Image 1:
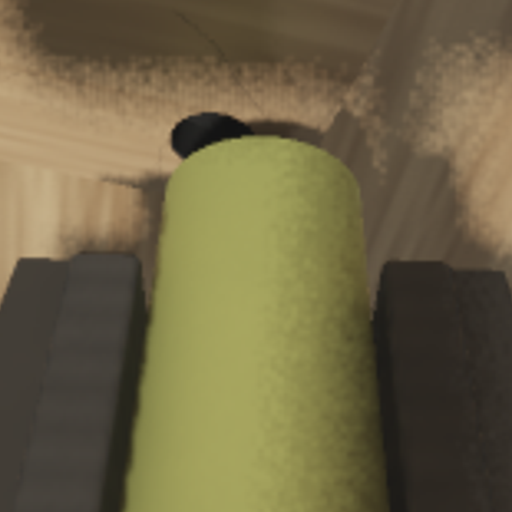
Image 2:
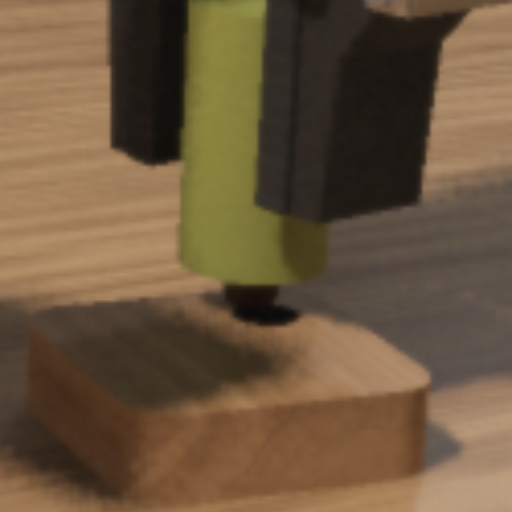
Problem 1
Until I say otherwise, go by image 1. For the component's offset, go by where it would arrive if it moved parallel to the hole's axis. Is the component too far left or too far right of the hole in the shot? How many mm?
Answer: Right, 5.5 mm
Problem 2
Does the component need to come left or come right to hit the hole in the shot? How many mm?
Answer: Left, 5.5 mm
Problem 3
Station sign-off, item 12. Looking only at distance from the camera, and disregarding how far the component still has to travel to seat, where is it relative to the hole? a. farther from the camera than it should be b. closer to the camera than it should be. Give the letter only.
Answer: a
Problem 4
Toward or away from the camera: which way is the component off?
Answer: Away from the camera
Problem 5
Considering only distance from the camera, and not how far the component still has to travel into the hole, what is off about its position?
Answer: It is too far from the camera
